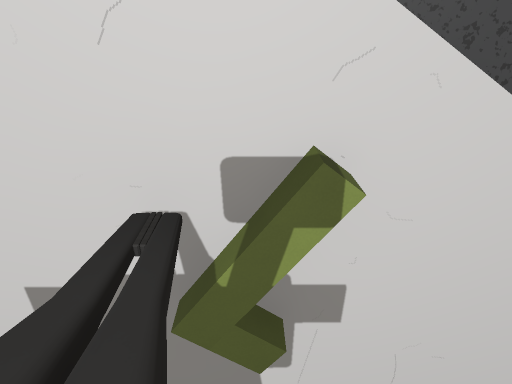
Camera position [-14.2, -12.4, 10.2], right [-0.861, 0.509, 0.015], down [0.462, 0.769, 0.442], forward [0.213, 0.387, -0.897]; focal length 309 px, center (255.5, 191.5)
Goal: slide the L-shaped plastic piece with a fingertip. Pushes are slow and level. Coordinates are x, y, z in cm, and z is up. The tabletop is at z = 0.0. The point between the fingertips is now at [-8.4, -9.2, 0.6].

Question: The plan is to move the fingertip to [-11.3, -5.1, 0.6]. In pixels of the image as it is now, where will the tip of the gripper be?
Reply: [282, 260]

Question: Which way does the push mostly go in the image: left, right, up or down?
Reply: right

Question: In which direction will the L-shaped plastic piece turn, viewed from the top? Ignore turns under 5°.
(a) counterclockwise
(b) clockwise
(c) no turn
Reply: b

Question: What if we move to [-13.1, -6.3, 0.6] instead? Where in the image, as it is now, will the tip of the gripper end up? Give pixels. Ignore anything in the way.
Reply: [310, 217]
